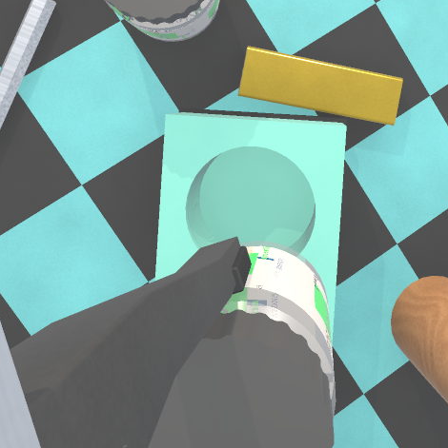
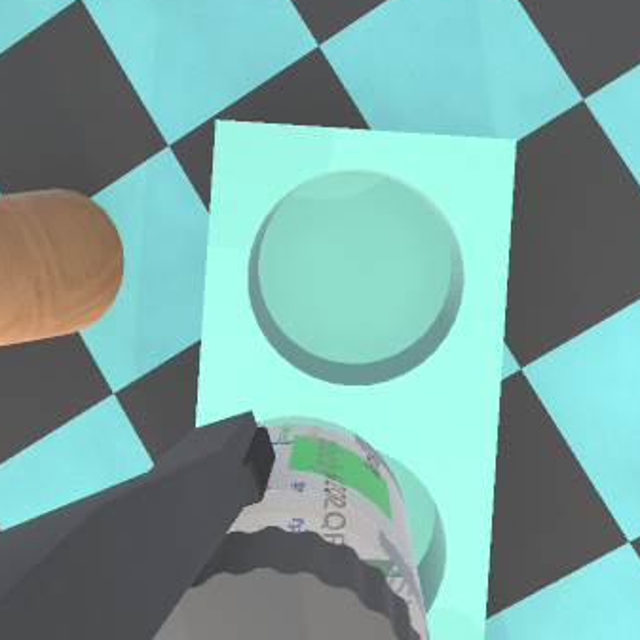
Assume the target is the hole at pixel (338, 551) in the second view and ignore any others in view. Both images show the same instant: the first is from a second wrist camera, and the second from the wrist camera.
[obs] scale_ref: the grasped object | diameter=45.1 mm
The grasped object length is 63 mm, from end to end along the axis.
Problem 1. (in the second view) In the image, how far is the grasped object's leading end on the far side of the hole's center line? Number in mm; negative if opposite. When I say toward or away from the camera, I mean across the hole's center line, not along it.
-22.3

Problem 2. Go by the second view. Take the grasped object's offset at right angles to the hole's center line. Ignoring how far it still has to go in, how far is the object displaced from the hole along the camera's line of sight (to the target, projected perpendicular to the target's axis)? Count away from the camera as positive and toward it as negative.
-22.3 mm

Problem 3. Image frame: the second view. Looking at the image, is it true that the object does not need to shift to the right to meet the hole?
No

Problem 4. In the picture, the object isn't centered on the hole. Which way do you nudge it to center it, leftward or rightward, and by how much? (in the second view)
Rightward, 10.0 mm

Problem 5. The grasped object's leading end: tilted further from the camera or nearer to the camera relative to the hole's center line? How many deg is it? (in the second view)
0.0°
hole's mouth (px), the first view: [250, 211]
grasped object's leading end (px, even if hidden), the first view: [261, 305]
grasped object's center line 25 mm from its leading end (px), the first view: [252, 343]
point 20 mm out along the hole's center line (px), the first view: [243, 223]
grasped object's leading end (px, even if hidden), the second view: [295, 524]
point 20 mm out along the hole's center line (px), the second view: [337, 592]
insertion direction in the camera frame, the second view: [-0.02, 0.00, 1.00]
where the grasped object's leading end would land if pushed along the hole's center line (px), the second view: [305, 460]
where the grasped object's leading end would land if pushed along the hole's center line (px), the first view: [270, 266]
